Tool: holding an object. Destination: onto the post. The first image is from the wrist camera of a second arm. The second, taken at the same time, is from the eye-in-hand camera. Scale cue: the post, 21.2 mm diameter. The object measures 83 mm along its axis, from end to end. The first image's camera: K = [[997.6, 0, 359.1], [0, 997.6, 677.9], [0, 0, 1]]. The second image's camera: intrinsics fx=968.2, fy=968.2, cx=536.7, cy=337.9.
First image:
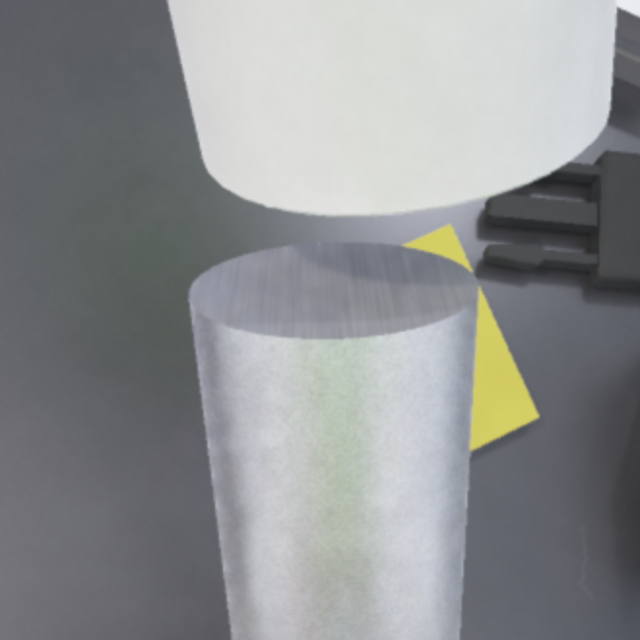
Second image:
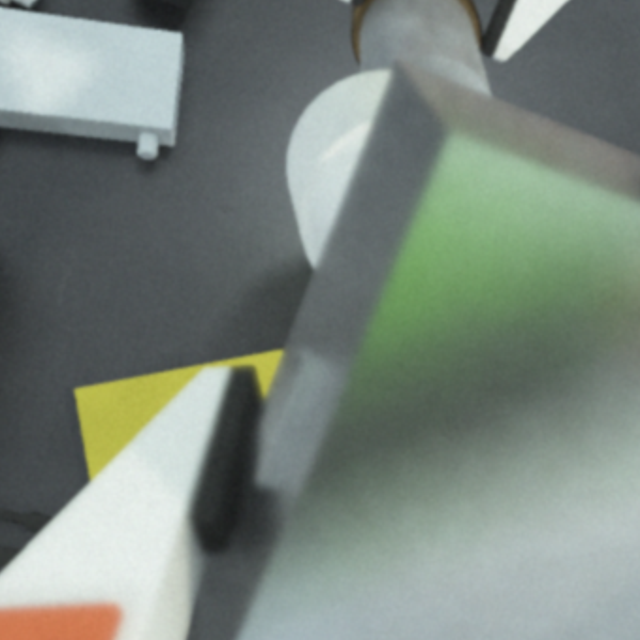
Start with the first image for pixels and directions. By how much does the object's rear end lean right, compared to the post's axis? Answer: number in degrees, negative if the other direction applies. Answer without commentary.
-5.5
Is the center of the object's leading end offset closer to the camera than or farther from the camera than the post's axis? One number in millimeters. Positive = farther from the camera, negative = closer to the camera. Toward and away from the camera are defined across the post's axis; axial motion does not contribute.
6
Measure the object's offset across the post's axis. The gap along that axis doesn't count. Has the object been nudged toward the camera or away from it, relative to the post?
Away from it
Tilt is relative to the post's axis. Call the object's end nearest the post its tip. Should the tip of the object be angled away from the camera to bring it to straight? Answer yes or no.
no
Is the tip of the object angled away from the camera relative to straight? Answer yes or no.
yes
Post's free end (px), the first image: [334, 285]
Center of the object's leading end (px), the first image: [402, 125]
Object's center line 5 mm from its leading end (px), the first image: [396, 47]
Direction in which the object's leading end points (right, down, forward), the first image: [0.11, 0.65, 0.75]
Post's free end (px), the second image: [428, 120]
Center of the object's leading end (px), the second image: [385, 166]
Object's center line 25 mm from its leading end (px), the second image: [418, 231]
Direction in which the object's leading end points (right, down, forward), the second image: [-0.30, -0.48, 0.82]
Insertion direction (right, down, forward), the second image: [-0.14, -0.59, 0.80]
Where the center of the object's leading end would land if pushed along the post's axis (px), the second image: [384, 140]
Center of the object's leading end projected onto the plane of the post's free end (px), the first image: [401, 259]
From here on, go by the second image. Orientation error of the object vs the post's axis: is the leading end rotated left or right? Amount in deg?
9.1° left
